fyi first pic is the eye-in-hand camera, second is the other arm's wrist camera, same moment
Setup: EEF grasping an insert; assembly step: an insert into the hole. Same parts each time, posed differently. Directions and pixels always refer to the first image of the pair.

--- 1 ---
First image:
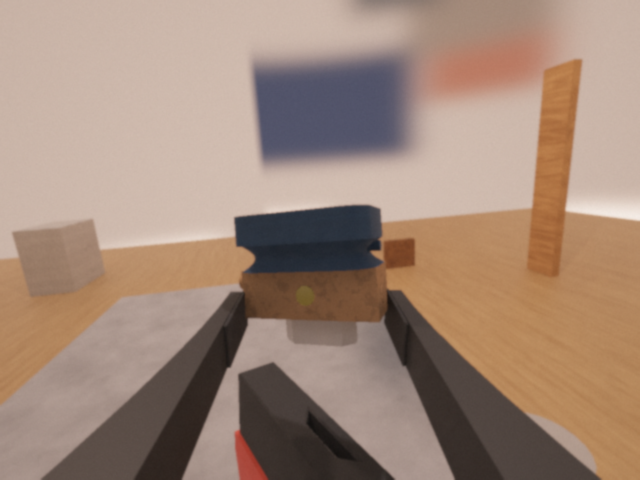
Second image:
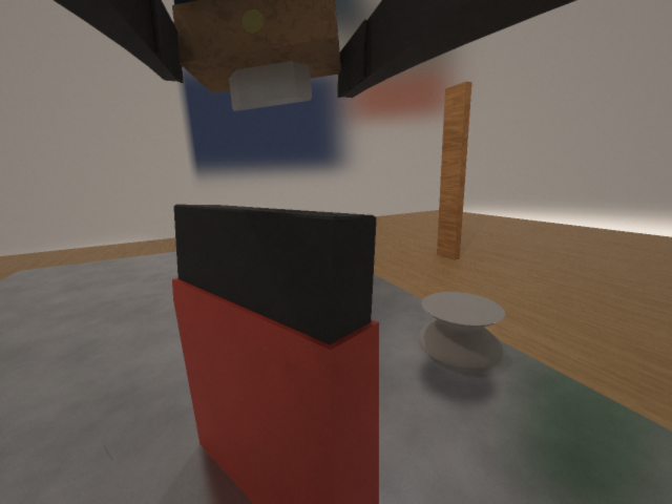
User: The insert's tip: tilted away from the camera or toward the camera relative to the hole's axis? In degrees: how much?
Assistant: toward, 8°
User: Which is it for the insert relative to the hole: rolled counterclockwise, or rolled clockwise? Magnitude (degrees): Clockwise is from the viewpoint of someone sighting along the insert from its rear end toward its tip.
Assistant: counterclockwise, 34°
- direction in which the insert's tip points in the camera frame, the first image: [0.07, 1.00, 0.02]

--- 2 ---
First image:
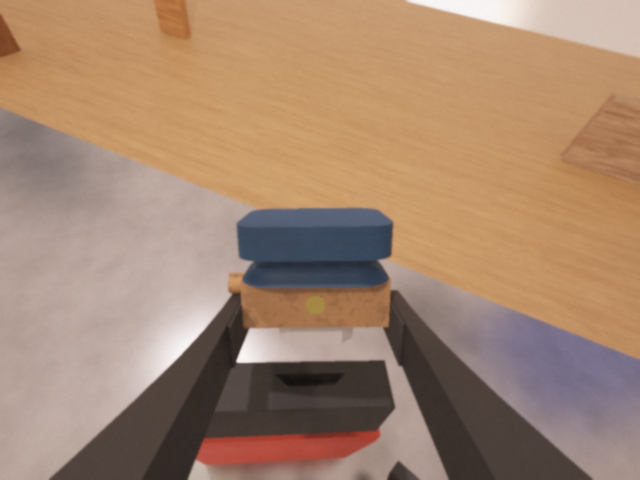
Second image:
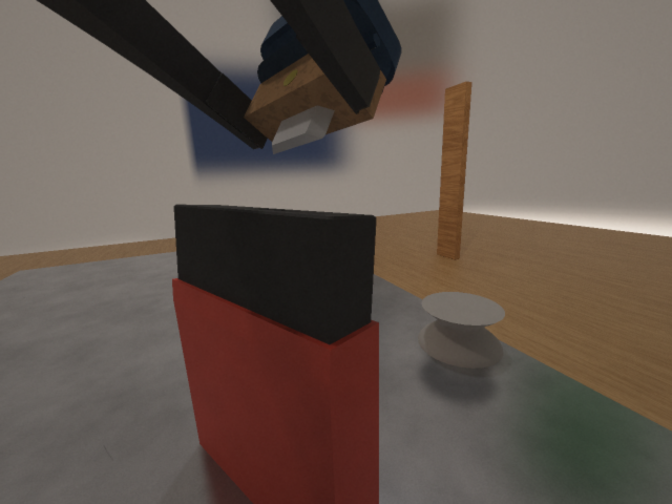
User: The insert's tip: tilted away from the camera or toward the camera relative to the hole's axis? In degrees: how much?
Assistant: toward, 29°
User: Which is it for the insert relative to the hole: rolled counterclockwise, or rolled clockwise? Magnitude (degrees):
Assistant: clockwise, 5°
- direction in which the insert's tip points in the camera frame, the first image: [0.01, 0.97, 0.25]

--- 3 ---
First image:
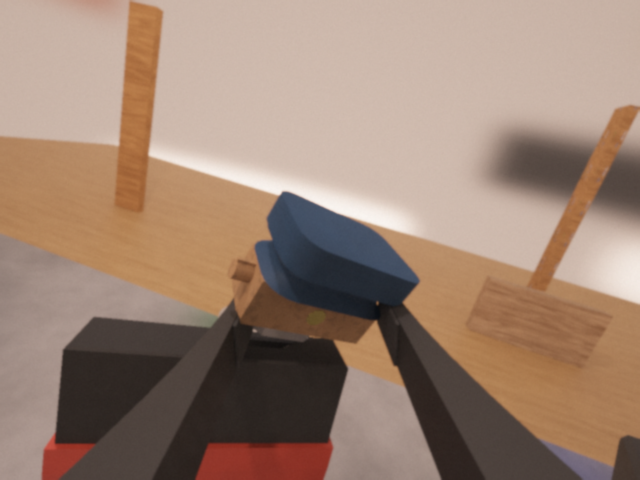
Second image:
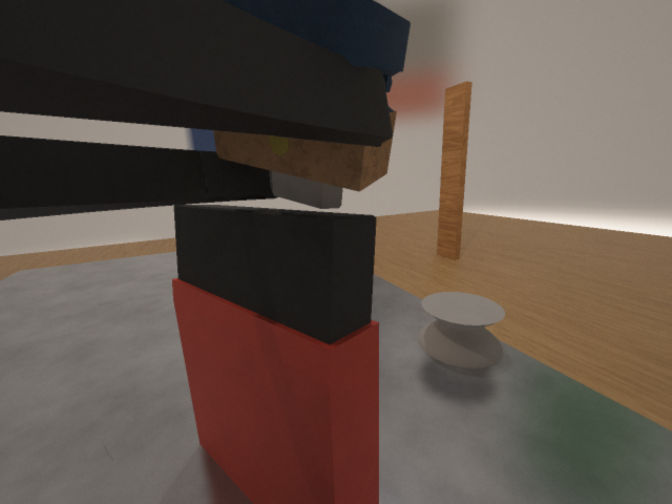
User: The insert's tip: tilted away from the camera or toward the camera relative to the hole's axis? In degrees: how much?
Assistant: away, 12°
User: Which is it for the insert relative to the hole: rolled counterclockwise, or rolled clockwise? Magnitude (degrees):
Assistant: counterclockwise, 12°
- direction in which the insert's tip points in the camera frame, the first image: [-0.51, 0.79, 0.34]

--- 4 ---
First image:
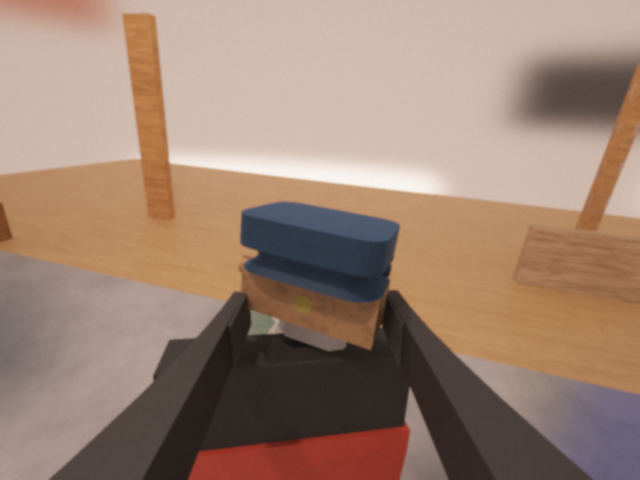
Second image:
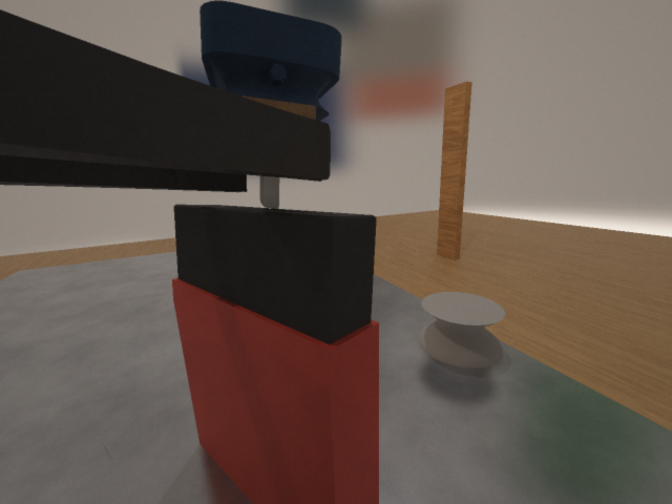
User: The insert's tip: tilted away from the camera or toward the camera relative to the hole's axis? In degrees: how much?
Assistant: away, 1°
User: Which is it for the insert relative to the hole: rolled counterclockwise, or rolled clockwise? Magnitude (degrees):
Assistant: clockwise, 33°
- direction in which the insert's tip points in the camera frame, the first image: [-0.12, 0.95, 0.28]
